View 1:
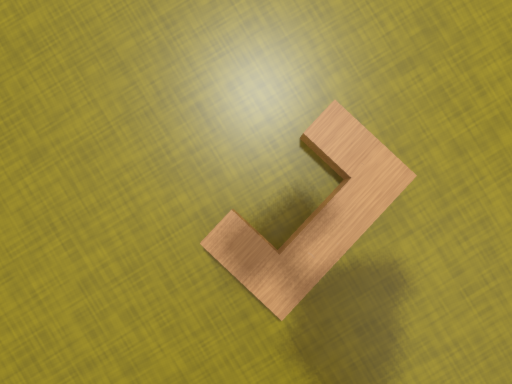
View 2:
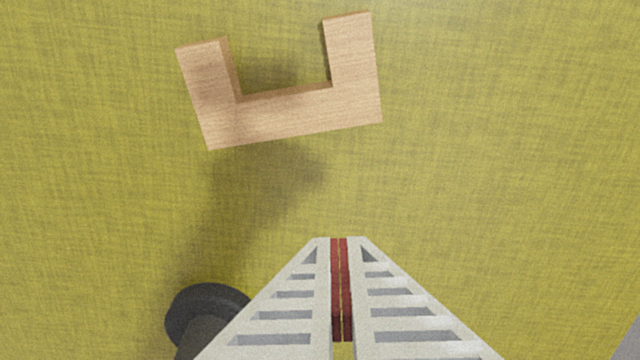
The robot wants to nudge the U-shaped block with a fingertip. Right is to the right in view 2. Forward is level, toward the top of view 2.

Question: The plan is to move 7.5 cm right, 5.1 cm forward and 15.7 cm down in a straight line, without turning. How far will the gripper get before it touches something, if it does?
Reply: All the way
